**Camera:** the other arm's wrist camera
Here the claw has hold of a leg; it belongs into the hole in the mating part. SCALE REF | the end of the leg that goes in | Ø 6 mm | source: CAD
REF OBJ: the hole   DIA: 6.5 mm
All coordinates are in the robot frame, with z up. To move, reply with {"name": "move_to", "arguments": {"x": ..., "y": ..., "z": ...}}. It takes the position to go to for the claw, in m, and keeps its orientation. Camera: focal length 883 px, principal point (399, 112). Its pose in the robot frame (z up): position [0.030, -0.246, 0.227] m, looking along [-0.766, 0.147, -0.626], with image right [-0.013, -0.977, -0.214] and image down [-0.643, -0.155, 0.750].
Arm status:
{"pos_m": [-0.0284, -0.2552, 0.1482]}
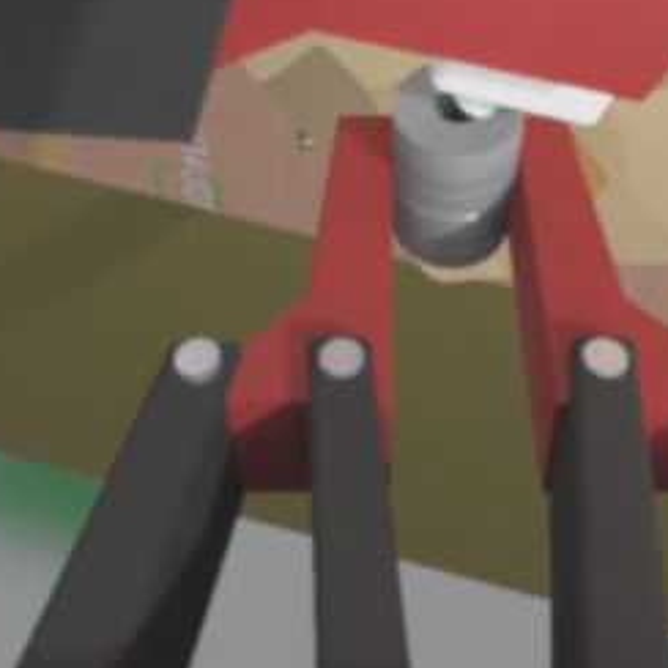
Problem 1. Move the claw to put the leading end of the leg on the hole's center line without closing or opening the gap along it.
{"name": "move_to", "arguments": {"x": -0.0284, "y": -0.2531, "z": 0.1487}}
